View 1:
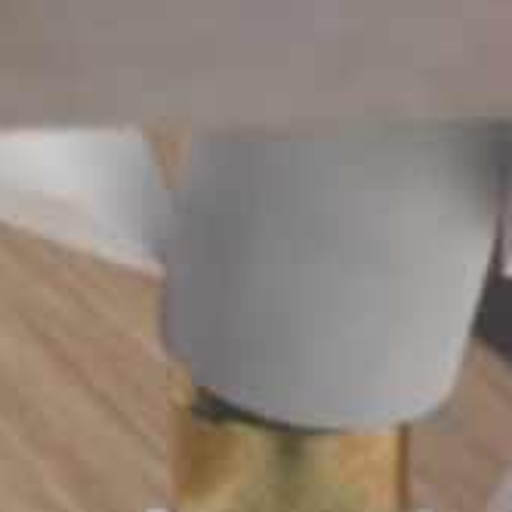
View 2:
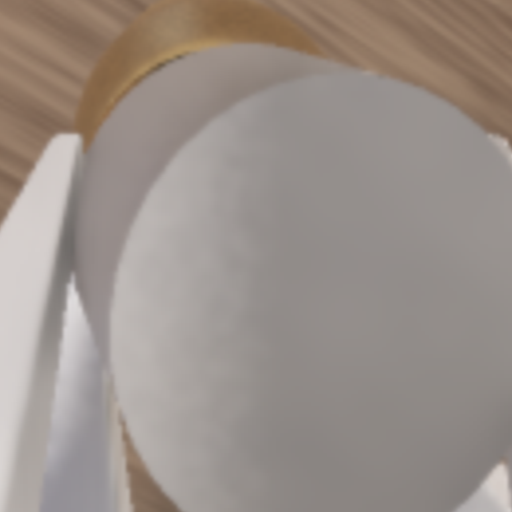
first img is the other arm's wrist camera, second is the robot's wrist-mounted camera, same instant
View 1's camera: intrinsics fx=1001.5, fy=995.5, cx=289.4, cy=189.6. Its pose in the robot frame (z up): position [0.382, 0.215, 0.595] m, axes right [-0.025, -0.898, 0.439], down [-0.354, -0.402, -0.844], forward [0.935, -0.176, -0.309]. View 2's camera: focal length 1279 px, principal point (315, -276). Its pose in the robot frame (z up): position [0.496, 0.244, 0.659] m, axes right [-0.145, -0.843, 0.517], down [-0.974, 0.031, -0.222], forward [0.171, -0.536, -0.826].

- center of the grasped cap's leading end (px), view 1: (306, 338)
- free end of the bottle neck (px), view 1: (289, 361)
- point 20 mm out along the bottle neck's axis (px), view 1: (289, 187)
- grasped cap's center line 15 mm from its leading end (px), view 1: (334, 208)
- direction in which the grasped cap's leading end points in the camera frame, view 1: [-0.18, 0.91, 0.38]
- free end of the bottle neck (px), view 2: (219, 193)
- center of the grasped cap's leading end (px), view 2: (241, 219)
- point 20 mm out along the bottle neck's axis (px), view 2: (225, 237)
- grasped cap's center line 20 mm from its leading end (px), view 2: (299, 271)
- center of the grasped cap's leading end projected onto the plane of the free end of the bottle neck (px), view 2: (239, 211)
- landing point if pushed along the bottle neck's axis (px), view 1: (306, 371)
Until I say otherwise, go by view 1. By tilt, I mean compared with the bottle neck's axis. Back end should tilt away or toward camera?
away
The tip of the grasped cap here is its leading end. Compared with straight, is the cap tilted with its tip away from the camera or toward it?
It's tilted with its tip away from the camera.
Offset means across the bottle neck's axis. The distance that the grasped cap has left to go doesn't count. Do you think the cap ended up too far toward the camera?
Yes
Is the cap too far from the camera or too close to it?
Too close to the camera, by 2 mm.
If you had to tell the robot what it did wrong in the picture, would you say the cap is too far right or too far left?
I'd say it's too far right.
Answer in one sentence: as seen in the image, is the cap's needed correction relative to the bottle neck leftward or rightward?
Its needed correction is leftward.
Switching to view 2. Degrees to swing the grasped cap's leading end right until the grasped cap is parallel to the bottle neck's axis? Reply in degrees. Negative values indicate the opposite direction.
10
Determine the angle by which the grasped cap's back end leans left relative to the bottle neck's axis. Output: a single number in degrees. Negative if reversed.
-10
